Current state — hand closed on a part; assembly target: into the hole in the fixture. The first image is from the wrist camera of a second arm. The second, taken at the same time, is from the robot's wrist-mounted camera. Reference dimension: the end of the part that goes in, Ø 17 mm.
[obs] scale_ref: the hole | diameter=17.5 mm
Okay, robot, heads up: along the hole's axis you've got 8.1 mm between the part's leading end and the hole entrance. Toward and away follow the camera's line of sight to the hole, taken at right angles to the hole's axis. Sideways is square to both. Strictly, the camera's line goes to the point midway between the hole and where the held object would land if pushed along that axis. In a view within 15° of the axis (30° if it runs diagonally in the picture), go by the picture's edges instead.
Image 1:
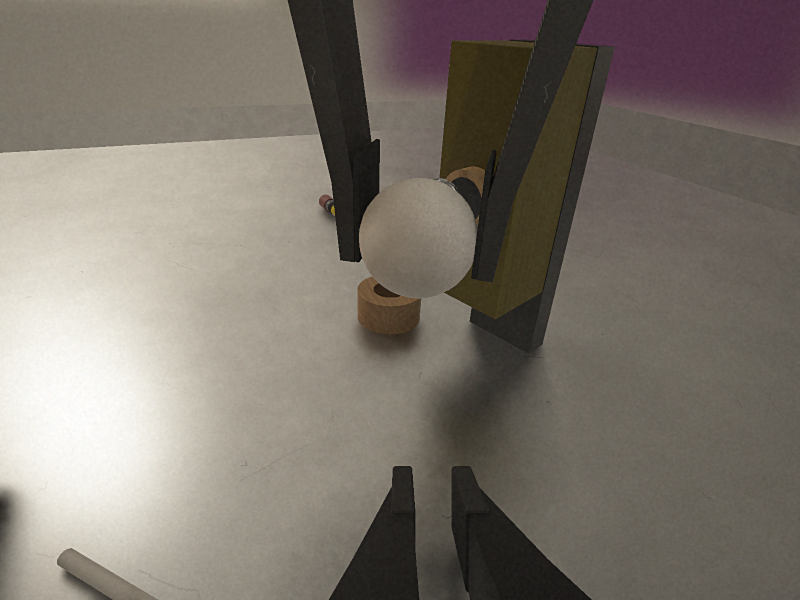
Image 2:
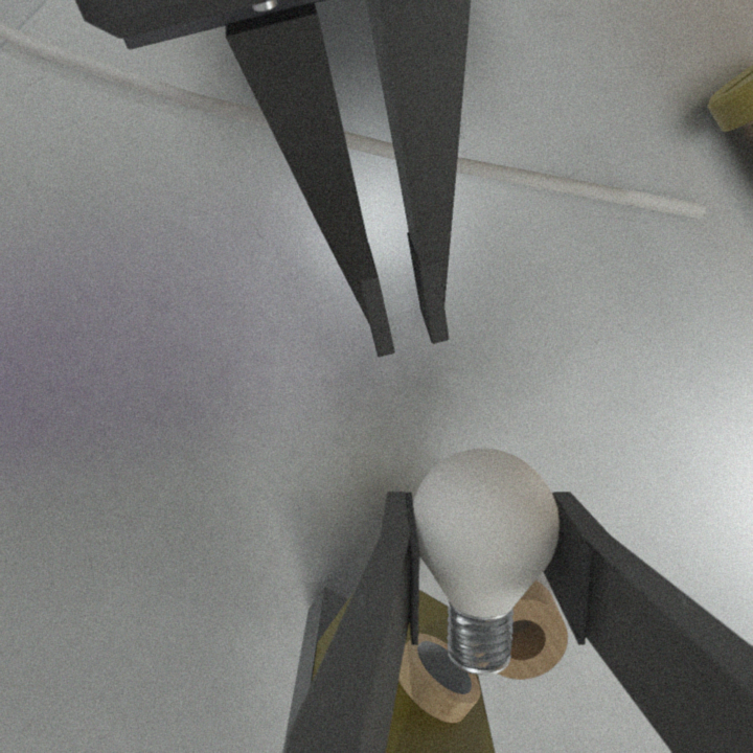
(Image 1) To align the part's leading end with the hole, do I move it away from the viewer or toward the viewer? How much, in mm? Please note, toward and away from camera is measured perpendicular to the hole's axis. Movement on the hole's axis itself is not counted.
toward, 4.3 mm
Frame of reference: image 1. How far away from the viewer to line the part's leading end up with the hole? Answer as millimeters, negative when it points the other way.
-4.3
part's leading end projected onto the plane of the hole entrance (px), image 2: (461, 678)
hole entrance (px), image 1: (463, 200)
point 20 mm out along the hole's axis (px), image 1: (427, 211)
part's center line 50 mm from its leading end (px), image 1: (410, 254)
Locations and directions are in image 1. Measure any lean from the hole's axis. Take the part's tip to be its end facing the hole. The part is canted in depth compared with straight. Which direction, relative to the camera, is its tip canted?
Away from the camera
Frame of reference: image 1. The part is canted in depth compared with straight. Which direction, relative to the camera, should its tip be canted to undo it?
Toward the camera
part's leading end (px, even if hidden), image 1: (439, 198)
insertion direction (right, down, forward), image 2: [-0.54, 0.82, 0.20]
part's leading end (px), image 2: (478, 656)
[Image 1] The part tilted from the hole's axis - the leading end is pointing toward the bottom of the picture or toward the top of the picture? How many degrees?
up, 15.4°
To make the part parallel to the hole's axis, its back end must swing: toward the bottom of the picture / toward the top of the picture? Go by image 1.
up
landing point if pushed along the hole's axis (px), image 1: (453, 194)
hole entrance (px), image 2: (444, 666)
